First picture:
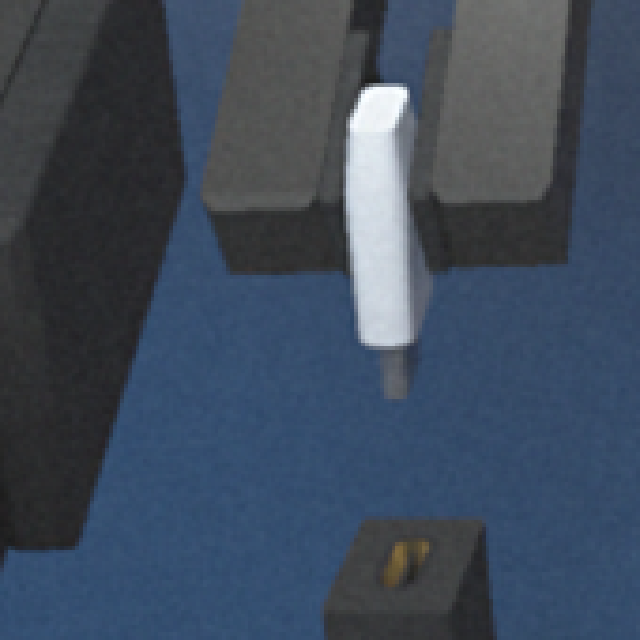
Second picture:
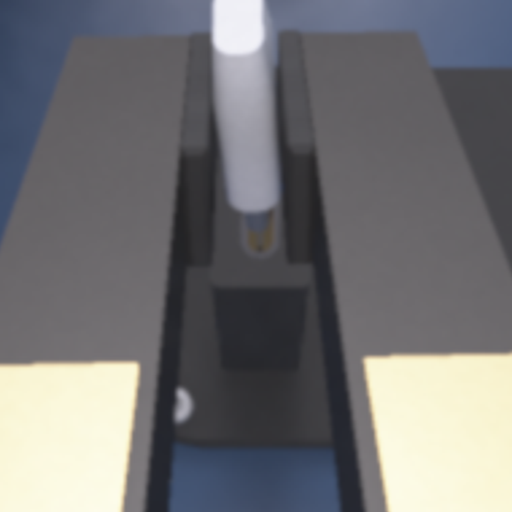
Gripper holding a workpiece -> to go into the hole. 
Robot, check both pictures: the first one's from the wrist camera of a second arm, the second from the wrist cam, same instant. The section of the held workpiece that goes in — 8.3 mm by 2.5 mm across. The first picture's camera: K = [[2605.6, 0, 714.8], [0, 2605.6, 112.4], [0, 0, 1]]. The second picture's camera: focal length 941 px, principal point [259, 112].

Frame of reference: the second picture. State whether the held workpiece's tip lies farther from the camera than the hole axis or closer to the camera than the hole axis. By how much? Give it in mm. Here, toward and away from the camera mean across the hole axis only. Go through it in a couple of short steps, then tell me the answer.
The second picture: leading end at [257, 201], hole at [260, 220]
The first picture: leading end at [402, 377], hole at [404, 563]
Let g be the gap along the axis, d the offset away from the second picture's camera, and s the offset to the right in the second picture
s ≈ -0.3 mm
In the second picture it looks 2.1 mm out along the axis: 0.43 g + 0.9 d = 2.1
In the first picture it looks 17.3 mm out along the axis: 0.88 g - 0.47 d + 0.12 s = 17.3
Solving: g = 16.7 mm, d = -5.6 mm
=> Closer, 5.6 mm
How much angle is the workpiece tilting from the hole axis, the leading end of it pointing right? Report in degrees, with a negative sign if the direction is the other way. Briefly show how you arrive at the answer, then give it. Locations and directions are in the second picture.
Leading end at [257, 201]
20 mm back along its center line: [245, 81]
If it were straight, that would be at [256, 102]
The difference has a component of 11.3 px left
At about 10.78 px/mm, that's 11.3 / 10.78 = 1.0 mm
Its top leans asin(1.0 / 20) = 3° that way, so its leading end points right
=> 3
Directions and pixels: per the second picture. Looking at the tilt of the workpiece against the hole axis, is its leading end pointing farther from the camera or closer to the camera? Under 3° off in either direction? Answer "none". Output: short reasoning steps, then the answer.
If it were straight, the workpiece would be seen about 27° from end-on
It's seen about 34° from end-on
Its top leans 34 - 27 = 7° farther from the camera, so its leading end points closer to the camera
=> Closer
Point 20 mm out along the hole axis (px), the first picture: [383, 373]
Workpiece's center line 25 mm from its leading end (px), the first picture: [382, 146]
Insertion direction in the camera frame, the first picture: [0.06, 0.94, 0.34]
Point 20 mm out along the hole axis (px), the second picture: [259, 140]
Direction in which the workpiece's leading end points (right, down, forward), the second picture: [0.06, 0.63, 0.77]
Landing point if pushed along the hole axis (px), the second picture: [258, 261]
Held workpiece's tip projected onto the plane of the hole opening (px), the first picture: [419, 533]
